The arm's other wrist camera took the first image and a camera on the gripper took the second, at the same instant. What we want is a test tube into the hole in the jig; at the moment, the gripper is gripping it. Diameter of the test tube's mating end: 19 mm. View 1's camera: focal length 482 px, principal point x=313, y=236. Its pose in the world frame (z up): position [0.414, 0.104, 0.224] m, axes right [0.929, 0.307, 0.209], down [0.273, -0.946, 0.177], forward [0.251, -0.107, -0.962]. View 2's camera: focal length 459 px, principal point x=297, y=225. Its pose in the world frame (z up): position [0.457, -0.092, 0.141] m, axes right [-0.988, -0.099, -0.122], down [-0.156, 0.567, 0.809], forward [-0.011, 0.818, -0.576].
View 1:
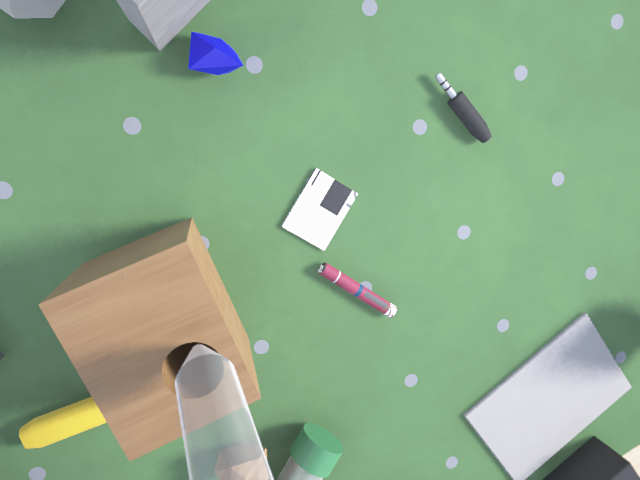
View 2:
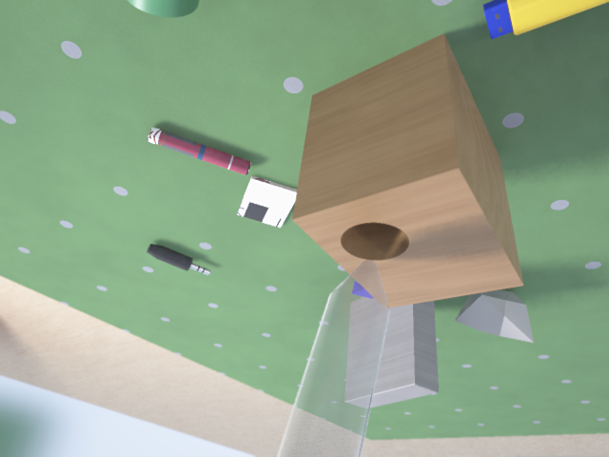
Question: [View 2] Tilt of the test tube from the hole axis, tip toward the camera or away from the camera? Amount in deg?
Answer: away, 10 degrees
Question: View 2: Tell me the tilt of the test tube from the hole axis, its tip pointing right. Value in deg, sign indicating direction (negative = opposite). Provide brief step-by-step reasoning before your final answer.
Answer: Tip at x=369, y=265
50 mm back along its center line: x=331, y=409
If it were straight, that would be at x=363, y=426
The difference has a component of 31.9 px left
At about 3.86 px/mm, that's 31.9 / 3.86 = 8.3 mm
Its rear end leans asin(8.3 / 50) = 10° that way, so its tip points right
So: 10
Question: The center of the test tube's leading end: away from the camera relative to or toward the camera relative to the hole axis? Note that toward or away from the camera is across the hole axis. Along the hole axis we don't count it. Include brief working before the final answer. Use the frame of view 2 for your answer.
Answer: View 2: tip at x=369, y=265, hole at x=374, y=242
View 1: tip at x=198, y=350, hole at x=193, y=370
Let g be the gap along the axis, d the offset away from view 2's camera, and s the offset to the right in view 2
s ≈ -1.3 mm
In view 2 it looks 7.5 mm out along the axis: 0.83 g + 0.56 d = 7.5
In view 1 it looks -6.9 mm out along the axis: 0.43 g - 0.9 d = -6.9
Solving: g = 2.9 mm, d = 9.1 mm
So: away
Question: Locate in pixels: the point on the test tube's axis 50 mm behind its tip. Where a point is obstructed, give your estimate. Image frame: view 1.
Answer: x=225, y=457
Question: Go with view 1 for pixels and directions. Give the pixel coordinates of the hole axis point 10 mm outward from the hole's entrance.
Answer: x=192, y=384
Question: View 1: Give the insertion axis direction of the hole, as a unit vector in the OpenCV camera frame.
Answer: [-0.21, -0.18, 0.96]
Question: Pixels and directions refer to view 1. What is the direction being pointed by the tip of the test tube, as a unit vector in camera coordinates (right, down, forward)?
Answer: [-0.35, -0.35, 0.87]
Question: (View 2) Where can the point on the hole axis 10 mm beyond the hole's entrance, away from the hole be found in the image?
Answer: x=373, y=269
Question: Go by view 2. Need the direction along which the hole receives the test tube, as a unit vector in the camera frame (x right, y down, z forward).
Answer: [0.12, -0.81, 0.58]
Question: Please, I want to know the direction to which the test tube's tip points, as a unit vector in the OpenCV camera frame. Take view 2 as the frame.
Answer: [0.30, -0.68, 0.67]
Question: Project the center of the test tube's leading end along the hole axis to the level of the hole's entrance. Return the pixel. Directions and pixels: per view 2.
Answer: x=369, y=257
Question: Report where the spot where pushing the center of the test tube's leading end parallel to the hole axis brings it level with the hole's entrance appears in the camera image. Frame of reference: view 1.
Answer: x=198, y=346
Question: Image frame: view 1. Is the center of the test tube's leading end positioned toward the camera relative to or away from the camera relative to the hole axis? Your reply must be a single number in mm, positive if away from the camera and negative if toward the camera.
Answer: -9.0
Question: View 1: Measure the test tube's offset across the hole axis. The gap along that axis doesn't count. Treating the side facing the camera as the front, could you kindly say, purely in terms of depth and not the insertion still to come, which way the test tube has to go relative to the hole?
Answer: Toward the back
